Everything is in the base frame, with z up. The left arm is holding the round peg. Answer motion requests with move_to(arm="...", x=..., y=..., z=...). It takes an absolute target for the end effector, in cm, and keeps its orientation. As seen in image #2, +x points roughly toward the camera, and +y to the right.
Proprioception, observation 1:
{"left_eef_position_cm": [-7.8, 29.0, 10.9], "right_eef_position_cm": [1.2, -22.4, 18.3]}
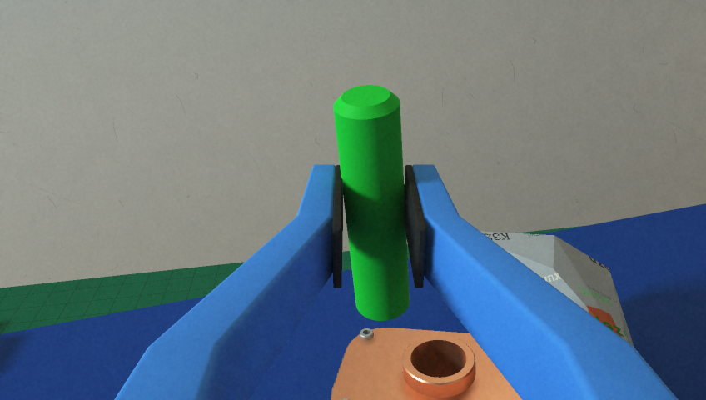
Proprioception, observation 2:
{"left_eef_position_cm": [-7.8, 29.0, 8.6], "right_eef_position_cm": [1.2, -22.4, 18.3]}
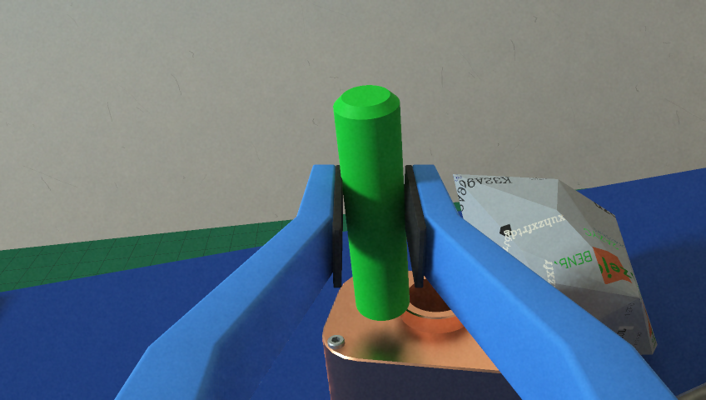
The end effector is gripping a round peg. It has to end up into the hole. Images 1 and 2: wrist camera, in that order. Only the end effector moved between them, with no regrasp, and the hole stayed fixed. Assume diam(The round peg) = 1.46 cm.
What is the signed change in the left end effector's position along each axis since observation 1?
[0.0, 0.0, -2.3]
